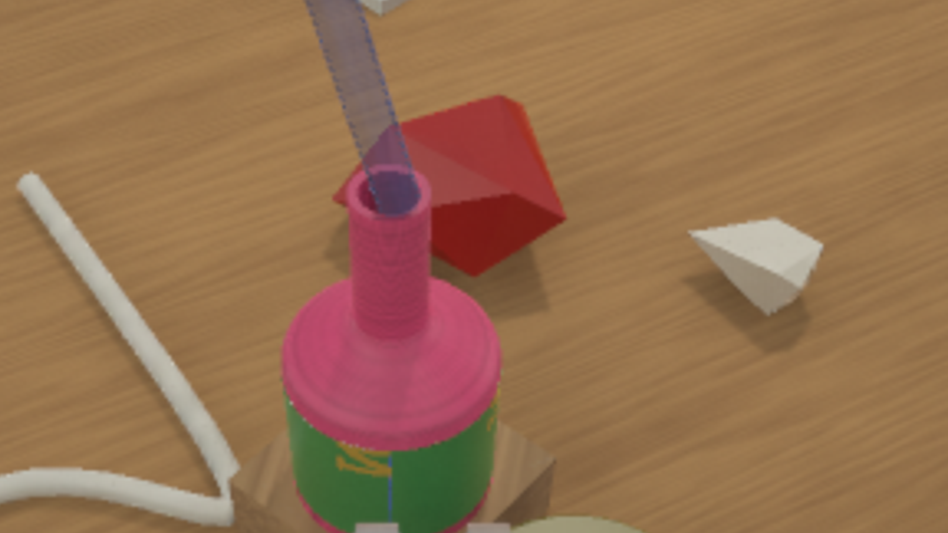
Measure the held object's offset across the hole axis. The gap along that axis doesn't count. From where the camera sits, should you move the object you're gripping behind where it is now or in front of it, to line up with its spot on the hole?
Behind

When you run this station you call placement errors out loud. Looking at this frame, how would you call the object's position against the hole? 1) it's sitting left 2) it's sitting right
2

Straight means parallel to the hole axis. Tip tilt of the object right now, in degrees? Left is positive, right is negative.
-14.2°

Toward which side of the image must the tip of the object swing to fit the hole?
Left
